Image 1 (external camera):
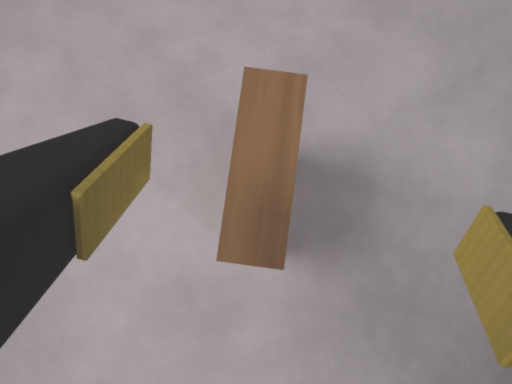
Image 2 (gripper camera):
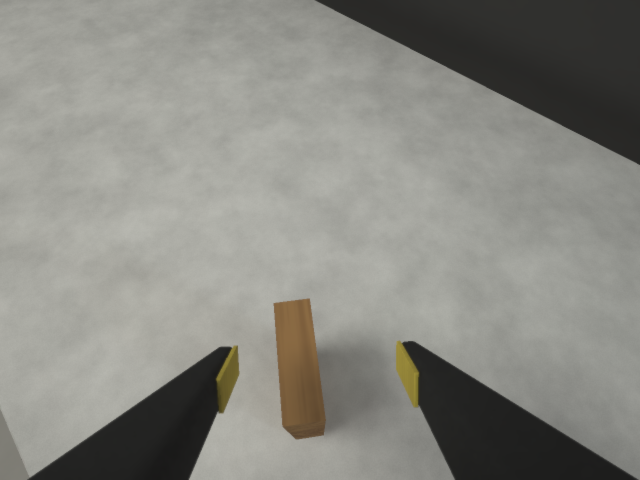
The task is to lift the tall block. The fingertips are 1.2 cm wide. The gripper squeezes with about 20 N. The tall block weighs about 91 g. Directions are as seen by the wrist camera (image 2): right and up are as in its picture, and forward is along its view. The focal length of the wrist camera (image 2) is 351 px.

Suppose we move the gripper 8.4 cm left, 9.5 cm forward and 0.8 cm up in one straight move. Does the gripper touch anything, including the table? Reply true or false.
true
